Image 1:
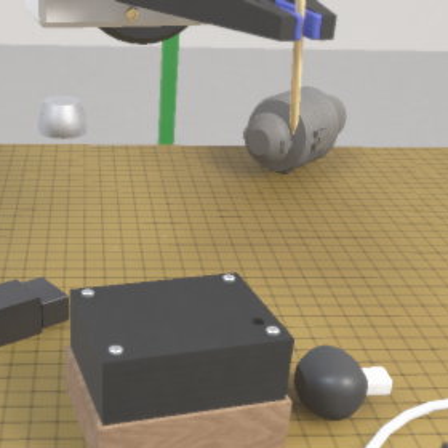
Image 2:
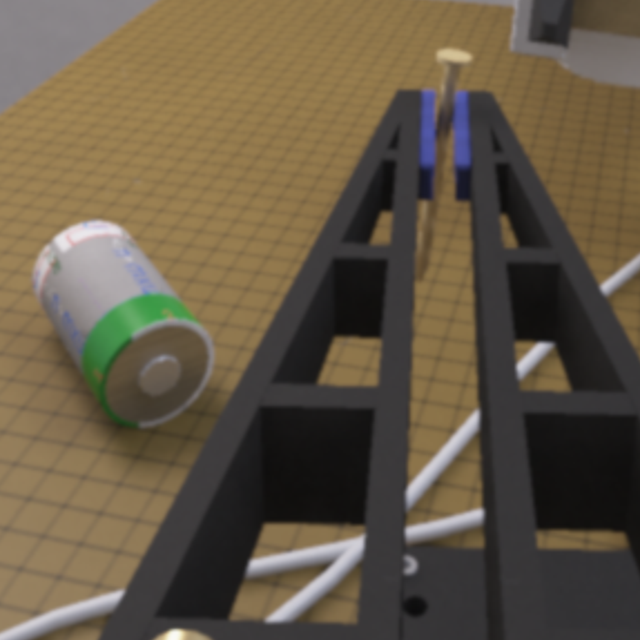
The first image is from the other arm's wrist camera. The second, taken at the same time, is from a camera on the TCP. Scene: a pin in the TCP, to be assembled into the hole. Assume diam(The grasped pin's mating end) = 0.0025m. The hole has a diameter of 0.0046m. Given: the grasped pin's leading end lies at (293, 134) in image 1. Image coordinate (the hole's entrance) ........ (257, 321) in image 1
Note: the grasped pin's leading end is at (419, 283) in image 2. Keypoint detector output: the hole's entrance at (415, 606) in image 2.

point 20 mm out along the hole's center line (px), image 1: (264, 267)
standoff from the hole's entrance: 64.7 mm
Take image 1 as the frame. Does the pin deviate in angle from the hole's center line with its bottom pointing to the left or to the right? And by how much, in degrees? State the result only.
4° right
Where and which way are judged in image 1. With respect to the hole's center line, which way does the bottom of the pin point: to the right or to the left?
right
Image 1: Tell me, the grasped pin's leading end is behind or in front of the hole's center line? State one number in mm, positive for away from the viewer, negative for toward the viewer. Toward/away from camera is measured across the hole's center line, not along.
-5.5
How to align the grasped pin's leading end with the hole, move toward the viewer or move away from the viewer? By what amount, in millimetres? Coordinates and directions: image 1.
5.5 mm away
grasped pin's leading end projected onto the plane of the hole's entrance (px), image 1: (266, 330)
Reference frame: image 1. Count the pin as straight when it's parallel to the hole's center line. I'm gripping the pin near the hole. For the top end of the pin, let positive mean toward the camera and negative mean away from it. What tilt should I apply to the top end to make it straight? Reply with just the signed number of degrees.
-6
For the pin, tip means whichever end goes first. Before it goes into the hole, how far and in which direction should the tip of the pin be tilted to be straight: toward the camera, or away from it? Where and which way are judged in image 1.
6° toward the camera
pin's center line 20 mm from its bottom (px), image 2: (436, 175)
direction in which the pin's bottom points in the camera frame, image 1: [0.07, 0.78, 0.62]
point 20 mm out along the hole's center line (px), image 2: (417, 520)
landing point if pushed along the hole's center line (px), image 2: (412, 577)
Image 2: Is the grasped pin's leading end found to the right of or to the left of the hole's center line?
left
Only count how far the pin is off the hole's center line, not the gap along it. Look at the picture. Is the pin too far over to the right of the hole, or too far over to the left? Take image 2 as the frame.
left
